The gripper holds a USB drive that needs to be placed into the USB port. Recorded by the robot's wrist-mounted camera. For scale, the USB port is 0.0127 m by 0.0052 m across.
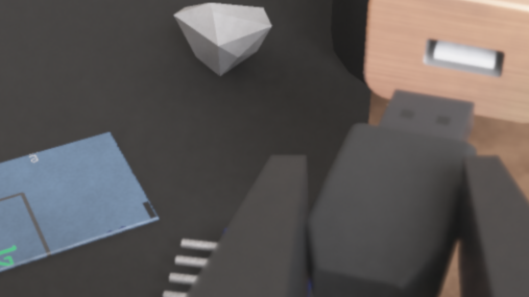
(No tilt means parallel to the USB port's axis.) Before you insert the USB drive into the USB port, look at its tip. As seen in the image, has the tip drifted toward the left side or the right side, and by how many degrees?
The right side, 4 degrees
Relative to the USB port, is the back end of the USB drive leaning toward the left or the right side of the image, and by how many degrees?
Toward the left side, 4 degrees
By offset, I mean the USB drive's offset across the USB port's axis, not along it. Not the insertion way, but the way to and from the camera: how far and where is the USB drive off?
1.3 mm too close to the camera
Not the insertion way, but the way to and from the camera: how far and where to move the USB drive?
1.3 mm farther from the camera
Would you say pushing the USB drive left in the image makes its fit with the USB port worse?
Yes
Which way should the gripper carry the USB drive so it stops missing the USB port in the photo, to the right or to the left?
It should carry it to the right.
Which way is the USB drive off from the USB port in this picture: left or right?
left
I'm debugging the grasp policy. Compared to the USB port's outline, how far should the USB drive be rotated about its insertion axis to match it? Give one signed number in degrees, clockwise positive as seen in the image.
4°
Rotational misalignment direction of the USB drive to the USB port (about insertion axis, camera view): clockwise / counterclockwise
counterclockwise
